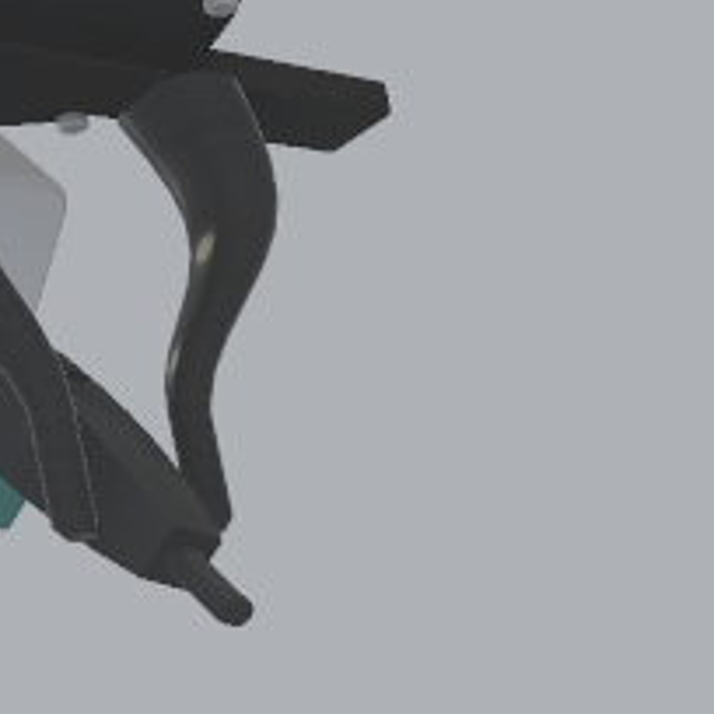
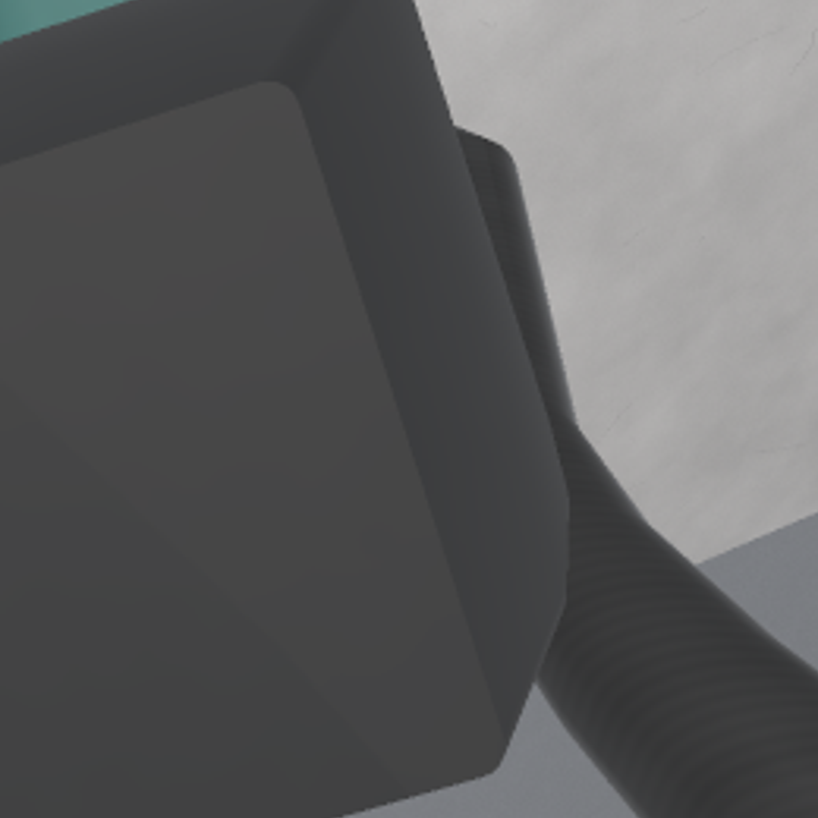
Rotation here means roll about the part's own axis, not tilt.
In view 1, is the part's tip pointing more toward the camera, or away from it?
toward

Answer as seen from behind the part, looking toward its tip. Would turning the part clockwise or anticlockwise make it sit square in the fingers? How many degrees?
clockwise, 18°
